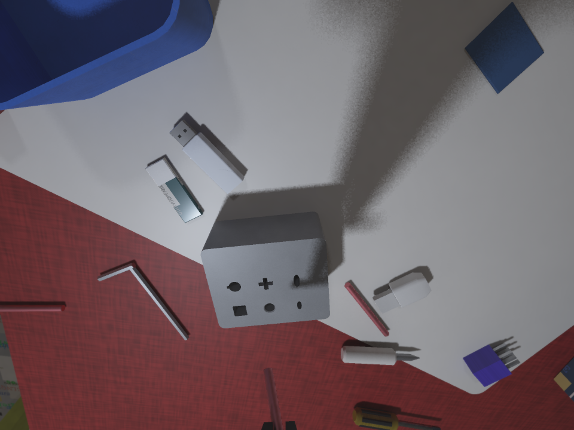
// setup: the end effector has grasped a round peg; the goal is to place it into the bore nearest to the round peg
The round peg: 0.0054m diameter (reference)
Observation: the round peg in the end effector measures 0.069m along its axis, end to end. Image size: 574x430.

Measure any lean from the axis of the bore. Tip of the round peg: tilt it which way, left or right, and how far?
13° to the right

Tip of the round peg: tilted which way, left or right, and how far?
13° to the left

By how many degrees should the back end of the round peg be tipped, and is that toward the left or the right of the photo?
13°, toward the left.

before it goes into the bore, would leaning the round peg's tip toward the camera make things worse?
yes

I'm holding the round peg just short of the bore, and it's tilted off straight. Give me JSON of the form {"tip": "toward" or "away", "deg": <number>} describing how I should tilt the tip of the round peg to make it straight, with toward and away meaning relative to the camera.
{"tip": "away", "deg": 22}

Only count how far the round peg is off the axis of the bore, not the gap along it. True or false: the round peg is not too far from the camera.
False

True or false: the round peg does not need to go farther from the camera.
True

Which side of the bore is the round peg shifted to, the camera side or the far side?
The far side, 3 mm.
